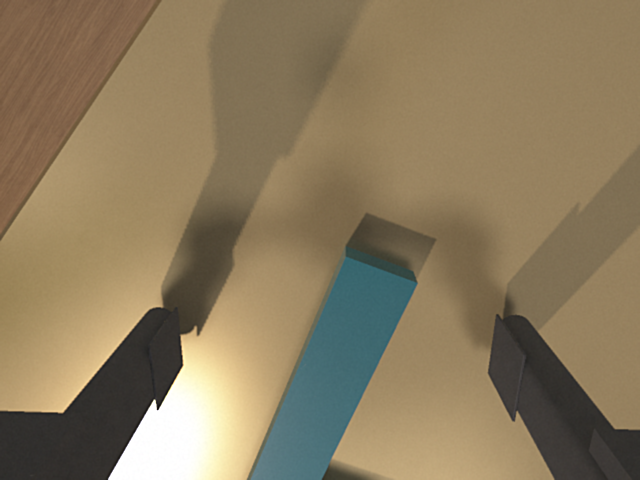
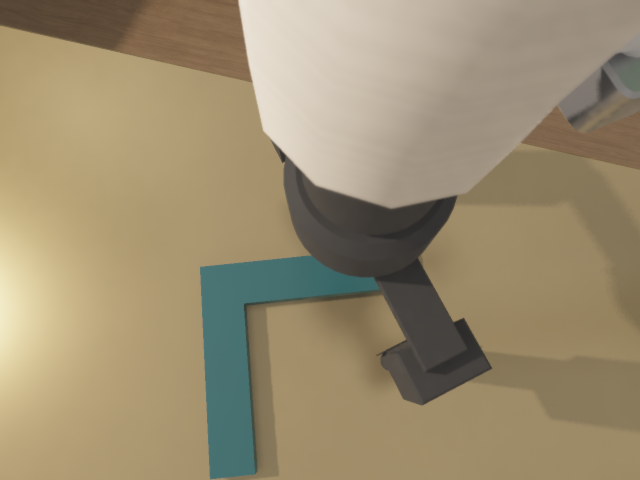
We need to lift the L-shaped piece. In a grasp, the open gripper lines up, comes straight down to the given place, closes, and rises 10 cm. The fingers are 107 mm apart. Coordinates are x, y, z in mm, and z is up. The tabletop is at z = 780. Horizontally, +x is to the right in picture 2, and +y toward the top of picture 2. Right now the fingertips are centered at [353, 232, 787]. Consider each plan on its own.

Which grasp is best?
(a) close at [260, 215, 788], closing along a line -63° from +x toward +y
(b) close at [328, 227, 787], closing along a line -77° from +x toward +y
(b)
